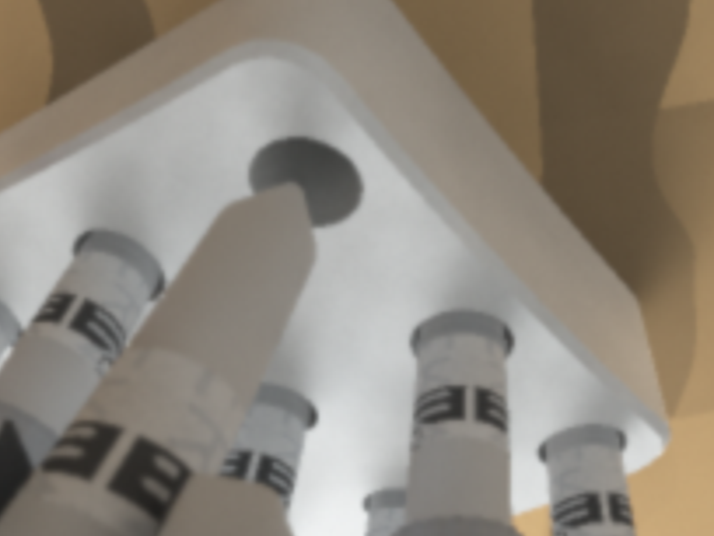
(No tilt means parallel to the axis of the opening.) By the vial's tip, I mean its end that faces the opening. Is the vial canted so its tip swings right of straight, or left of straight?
Right
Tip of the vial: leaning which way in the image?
Right
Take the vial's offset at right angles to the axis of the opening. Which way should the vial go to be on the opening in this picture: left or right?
right
